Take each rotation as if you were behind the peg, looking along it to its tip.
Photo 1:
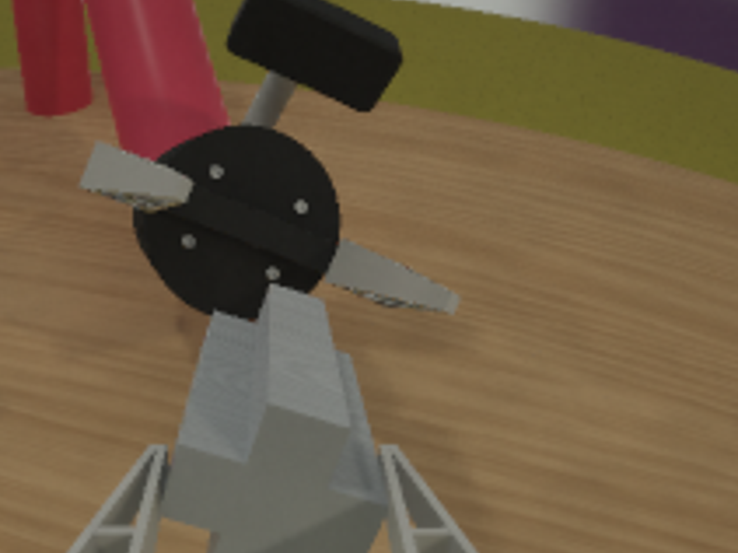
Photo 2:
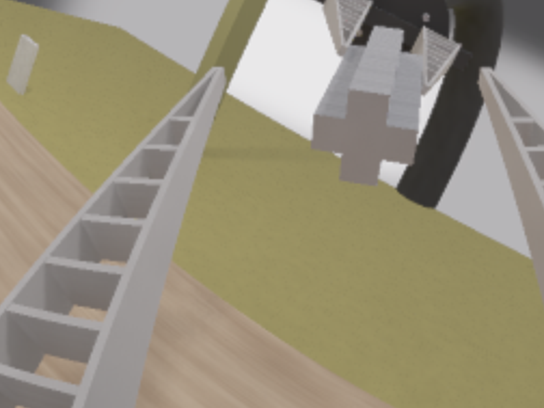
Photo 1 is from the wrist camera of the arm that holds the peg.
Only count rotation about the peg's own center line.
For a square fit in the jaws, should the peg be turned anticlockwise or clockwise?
anticlockwise

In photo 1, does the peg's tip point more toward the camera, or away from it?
away

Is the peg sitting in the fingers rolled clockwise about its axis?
yes

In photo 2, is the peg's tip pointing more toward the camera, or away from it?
toward
